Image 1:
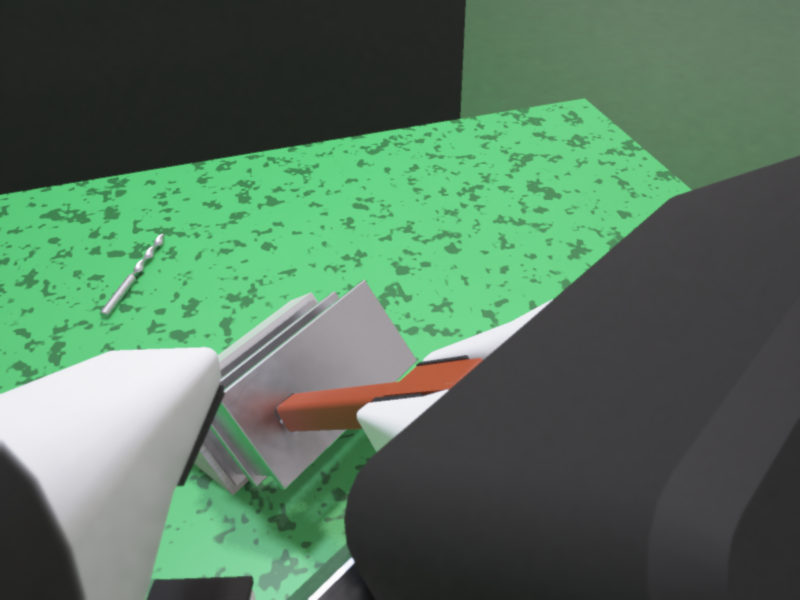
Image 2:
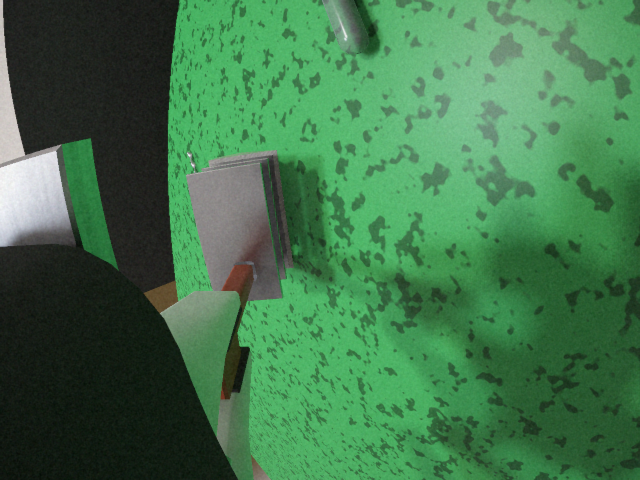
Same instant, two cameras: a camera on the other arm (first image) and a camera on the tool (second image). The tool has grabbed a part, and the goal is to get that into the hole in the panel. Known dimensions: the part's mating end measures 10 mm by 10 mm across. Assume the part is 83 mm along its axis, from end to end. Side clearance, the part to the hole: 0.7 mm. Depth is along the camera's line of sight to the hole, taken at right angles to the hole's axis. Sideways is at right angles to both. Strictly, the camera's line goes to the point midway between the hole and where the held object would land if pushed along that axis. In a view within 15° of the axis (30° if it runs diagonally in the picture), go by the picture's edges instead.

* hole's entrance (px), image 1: [294, 413]
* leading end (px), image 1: [293, 412]
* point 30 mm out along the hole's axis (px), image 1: [340, 408]
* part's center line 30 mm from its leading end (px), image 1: [347, 408]
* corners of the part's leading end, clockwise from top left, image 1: [274, 408], [296, 391], [310, 416], [289, 434]
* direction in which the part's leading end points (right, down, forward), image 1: [-0.66, 0.17, 0.73]
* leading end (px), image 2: [243, 273]
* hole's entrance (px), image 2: [245, 271]
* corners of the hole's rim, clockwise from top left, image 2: [232, 262], [253, 260], [257, 280], [236, 282]
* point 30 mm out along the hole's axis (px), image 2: [231, 302]
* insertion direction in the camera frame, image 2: [-0.01, -0.34, 0.94]
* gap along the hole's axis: 0.7 mm
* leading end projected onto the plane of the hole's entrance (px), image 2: [243, 273]
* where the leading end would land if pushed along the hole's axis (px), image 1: [292, 412]
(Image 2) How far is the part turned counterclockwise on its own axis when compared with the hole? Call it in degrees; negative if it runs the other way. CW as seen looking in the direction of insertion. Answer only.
-4
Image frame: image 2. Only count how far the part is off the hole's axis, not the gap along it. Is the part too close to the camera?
No.
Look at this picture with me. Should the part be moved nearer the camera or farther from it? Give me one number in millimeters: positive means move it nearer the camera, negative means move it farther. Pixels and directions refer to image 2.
+0.9 mm
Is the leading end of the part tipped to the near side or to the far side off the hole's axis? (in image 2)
far side
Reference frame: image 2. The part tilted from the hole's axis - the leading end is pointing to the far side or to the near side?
far side
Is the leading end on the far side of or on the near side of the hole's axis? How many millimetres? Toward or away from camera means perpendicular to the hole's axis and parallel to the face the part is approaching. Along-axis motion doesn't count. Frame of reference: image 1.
near side, 0.9 mm
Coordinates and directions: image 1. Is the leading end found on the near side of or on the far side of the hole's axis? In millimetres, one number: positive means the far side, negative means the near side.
-0.9
